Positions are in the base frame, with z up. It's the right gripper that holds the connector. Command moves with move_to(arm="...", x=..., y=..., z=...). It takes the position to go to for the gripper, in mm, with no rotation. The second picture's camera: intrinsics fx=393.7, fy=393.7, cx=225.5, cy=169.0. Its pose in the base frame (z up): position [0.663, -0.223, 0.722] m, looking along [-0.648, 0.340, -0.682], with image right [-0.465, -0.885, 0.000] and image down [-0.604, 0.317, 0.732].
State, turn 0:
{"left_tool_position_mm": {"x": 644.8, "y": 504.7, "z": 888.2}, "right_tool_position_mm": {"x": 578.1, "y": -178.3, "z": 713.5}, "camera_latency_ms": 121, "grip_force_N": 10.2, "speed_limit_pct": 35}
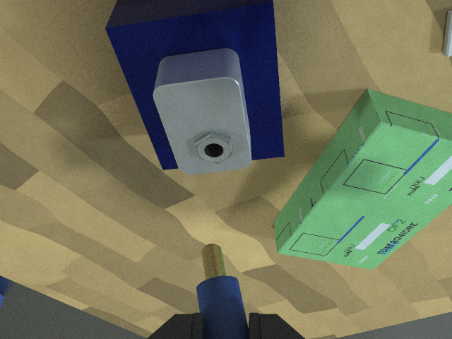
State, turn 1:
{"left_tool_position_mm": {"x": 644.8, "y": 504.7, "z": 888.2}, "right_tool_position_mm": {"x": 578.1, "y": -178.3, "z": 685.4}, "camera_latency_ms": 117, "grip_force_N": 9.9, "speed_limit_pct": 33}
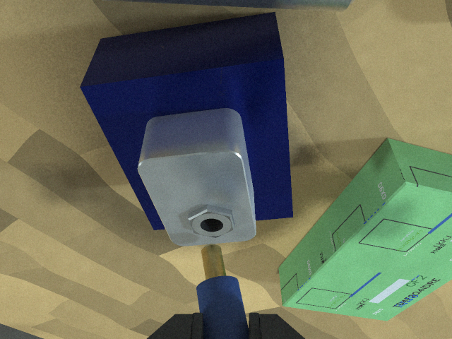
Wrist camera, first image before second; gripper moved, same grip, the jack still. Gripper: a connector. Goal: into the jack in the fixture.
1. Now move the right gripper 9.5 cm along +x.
move_to(arm="right", x=673.1, y=-178.3, z=685.4)
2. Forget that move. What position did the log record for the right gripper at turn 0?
{"x": 578.1, "y": -178.3, "z": 713.5}
